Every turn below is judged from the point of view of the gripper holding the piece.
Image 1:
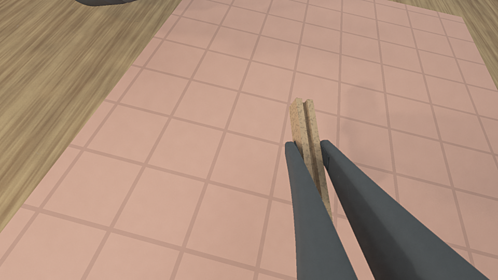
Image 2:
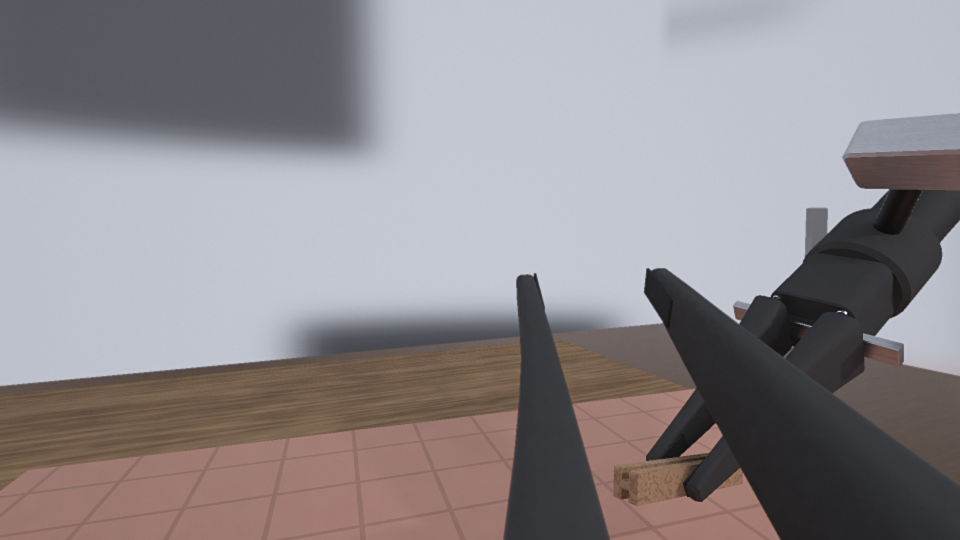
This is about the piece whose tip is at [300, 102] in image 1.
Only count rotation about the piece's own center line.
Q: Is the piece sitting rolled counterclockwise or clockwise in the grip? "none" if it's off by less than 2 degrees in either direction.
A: Clockwise
